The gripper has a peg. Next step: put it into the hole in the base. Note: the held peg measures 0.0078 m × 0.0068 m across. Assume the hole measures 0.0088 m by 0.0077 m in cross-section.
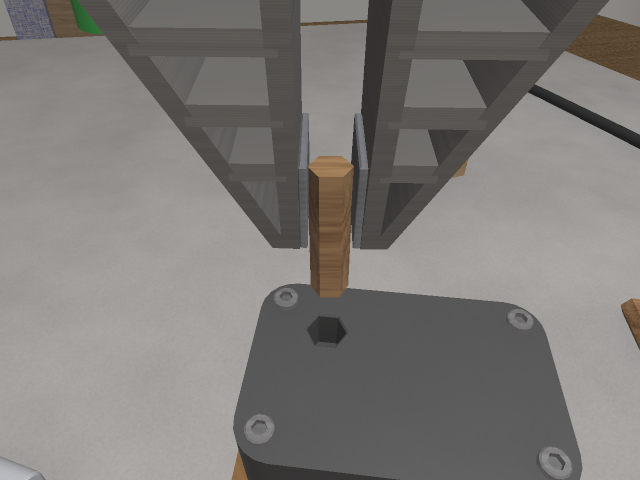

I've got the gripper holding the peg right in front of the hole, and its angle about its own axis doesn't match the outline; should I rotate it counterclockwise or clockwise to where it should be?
Rotate it 6° clockwise.
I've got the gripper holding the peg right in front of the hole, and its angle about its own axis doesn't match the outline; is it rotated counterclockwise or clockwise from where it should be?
It's rotated 6° counterclockwise from where it should be.
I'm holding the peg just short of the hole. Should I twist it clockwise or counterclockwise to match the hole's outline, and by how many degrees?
Clockwise, 6 degrees.
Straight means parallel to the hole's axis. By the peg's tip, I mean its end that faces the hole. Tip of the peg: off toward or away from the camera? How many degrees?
Toward, 4°
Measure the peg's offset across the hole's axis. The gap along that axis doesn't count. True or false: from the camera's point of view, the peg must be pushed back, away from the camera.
False
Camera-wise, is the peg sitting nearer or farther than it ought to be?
farther
